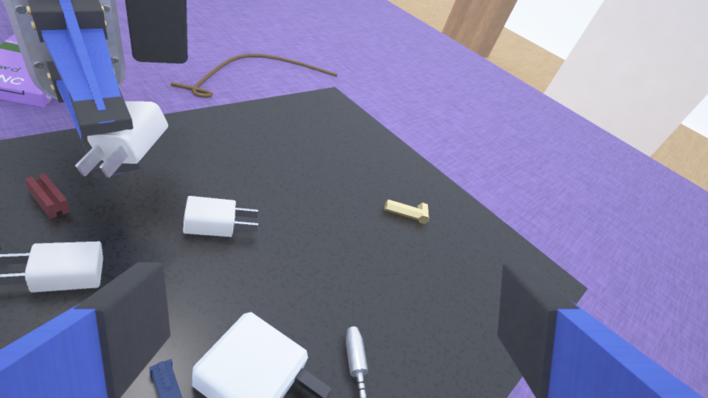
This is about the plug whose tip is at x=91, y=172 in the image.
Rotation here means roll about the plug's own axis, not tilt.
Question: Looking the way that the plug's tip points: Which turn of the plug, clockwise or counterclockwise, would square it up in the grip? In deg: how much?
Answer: 22° counterclockwise
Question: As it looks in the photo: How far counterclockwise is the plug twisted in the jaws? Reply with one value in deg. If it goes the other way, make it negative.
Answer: 22
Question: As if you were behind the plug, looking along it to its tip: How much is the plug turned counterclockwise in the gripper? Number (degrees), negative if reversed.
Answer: -22
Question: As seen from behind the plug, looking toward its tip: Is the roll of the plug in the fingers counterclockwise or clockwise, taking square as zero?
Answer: Clockwise
